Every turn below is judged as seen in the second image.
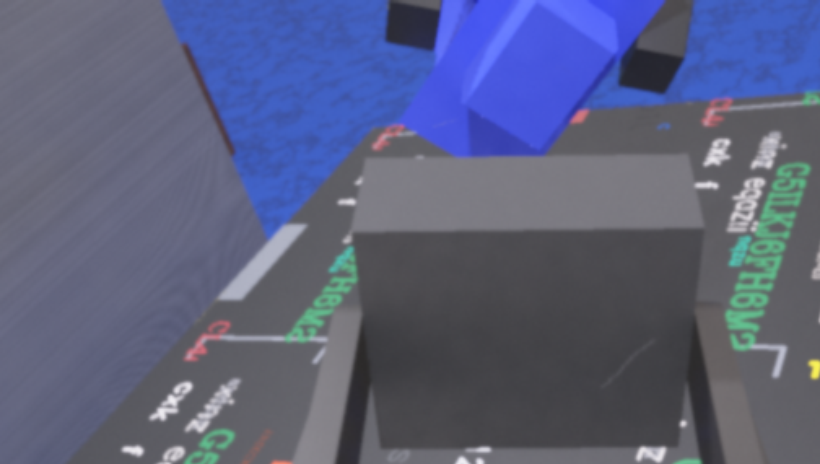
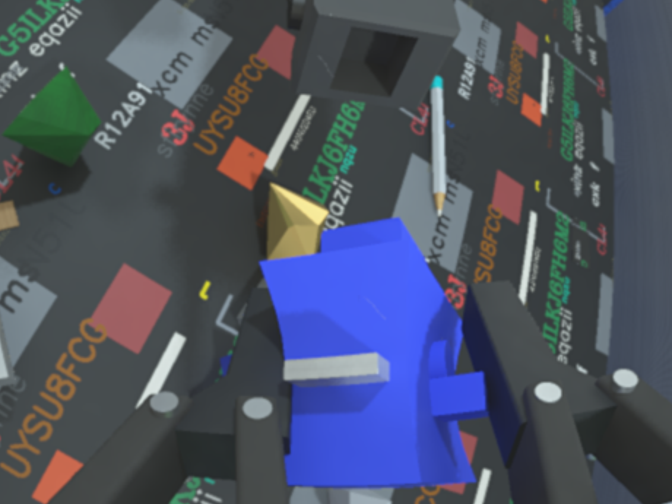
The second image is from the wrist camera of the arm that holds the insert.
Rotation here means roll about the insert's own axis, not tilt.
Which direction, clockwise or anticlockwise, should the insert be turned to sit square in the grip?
Clockwise
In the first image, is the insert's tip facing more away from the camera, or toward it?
Toward
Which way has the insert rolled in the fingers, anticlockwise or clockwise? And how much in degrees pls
Anticlockwise, 23 degrees
